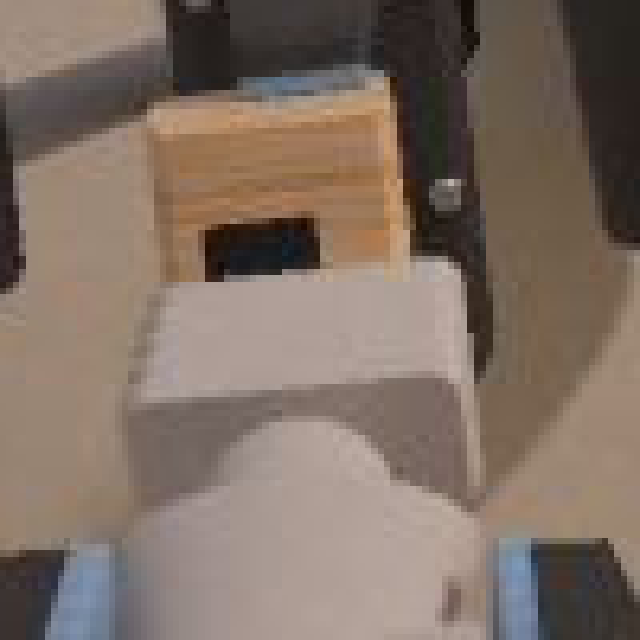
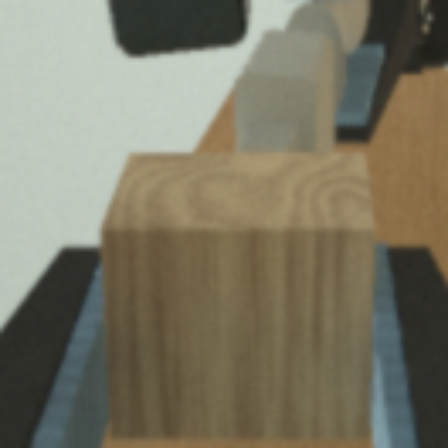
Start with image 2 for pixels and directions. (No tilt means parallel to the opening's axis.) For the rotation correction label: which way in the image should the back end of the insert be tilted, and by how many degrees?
Left, 11°
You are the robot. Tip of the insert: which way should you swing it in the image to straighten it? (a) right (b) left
a
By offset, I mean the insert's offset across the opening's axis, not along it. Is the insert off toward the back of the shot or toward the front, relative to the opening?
Toward the back
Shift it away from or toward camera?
Toward
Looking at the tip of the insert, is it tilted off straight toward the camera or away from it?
Away
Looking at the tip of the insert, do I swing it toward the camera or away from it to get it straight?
Toward
